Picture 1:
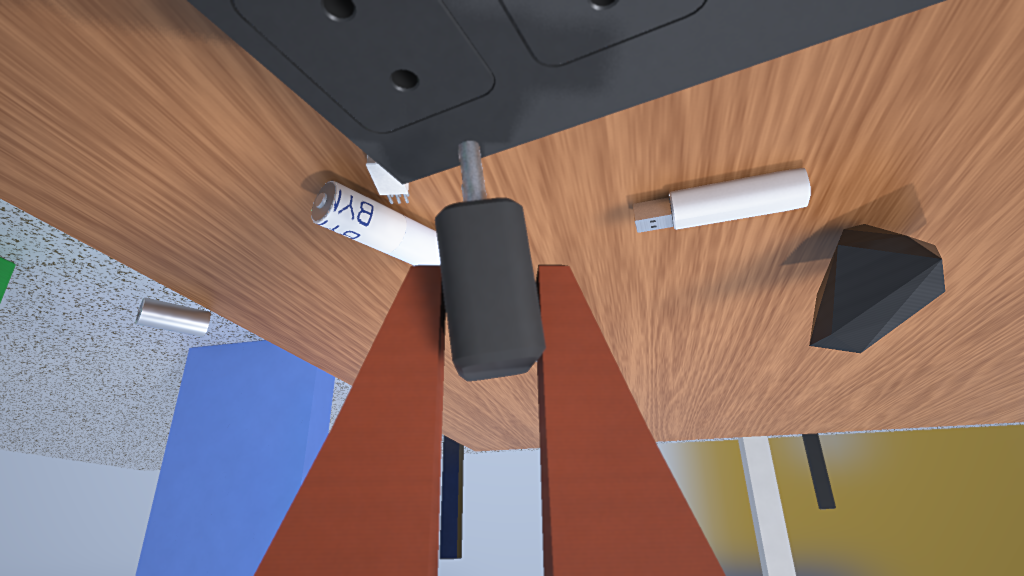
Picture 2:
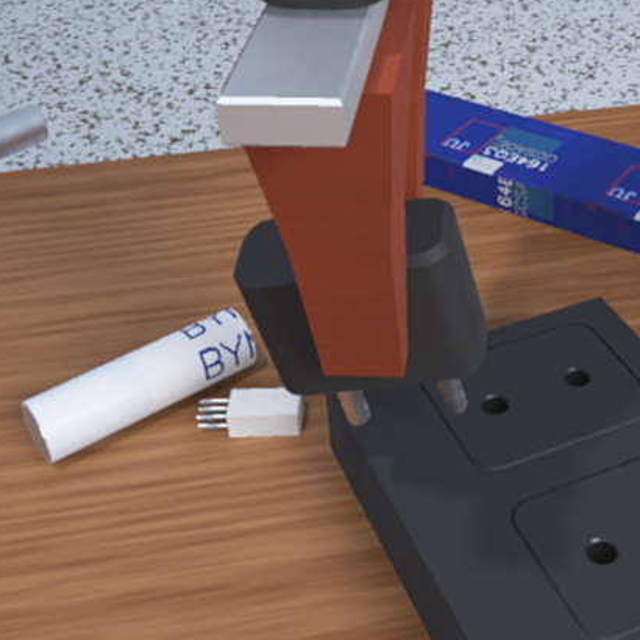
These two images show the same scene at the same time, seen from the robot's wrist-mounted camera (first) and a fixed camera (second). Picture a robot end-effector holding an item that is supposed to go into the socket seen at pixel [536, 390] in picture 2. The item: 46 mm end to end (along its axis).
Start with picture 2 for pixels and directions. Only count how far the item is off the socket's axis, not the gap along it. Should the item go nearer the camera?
No

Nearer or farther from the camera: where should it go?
farther

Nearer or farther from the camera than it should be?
nearer

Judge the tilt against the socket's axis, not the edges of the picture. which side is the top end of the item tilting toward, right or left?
left

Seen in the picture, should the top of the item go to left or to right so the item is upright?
right

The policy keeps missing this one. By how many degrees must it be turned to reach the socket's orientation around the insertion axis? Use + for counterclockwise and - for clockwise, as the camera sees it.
29°

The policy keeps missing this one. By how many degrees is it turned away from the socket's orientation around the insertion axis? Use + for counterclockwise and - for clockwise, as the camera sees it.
-29°

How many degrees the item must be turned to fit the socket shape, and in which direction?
29° counterclockwise

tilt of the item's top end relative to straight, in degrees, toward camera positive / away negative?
+7°

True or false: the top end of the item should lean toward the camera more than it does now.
False

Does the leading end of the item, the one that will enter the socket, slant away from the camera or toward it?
away

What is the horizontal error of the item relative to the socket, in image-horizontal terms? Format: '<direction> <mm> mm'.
left 25.4 mm

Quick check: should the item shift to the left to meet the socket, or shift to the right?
It should shift to the right.
